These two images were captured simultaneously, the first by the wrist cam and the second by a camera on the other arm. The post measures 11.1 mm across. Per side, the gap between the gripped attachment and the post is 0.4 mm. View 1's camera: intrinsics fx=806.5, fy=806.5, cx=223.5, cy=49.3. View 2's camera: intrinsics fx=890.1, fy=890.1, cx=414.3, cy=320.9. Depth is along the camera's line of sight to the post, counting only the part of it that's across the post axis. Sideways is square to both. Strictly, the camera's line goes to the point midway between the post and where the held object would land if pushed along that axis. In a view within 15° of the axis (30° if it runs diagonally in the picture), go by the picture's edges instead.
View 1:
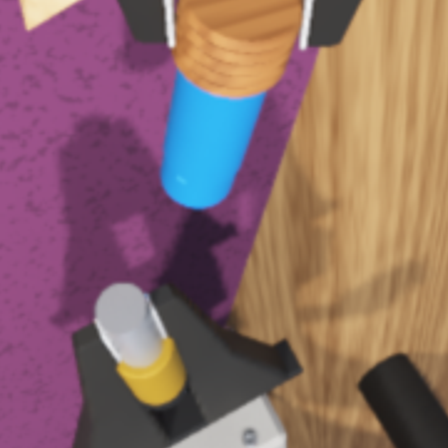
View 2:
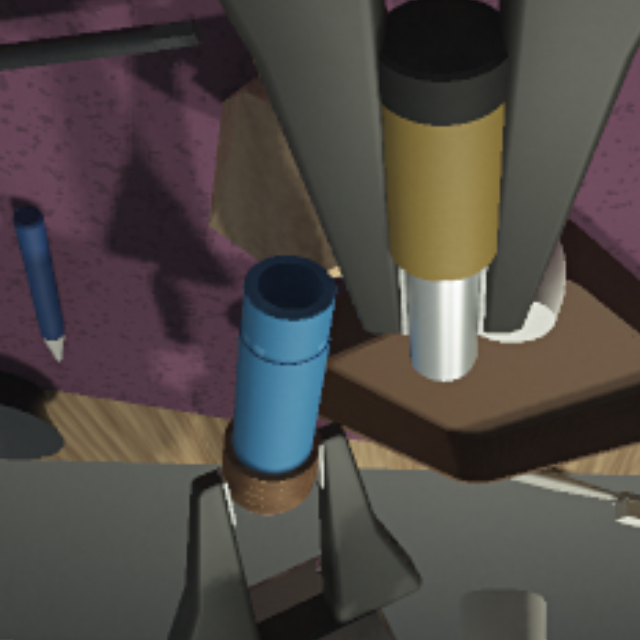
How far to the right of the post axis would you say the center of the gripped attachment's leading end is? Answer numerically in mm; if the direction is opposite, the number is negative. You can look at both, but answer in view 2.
-25.2
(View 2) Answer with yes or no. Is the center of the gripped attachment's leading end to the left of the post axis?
Yes
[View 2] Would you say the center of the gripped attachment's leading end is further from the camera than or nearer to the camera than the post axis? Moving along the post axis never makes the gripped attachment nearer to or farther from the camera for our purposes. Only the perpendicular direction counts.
Further
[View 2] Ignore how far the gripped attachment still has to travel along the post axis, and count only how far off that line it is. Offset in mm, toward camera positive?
-22.3 mm
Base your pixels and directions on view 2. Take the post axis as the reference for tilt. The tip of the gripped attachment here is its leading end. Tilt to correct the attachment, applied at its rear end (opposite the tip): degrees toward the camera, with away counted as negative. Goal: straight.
-3°
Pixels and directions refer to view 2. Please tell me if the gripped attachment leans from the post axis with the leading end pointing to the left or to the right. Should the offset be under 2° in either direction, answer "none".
Right
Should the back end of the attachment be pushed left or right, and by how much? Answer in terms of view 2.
Right, 12°
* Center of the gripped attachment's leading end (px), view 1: [196, 174]
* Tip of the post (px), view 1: [120, 308]
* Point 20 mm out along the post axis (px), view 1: [102, 275]
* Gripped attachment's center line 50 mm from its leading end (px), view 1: [230, 48]
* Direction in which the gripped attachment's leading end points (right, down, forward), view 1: [-0.15, 0.59, 0.80]
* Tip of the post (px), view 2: [442, 353]
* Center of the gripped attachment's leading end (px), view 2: [290, 285]
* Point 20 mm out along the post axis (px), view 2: [442, 416]
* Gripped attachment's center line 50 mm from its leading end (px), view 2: [272, 440]
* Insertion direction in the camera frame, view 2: [-0.03, -0.61, -0.79]
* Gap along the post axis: 4.3 mm
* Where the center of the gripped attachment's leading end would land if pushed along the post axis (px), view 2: [287, 270]
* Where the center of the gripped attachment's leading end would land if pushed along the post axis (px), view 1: [198, 182]
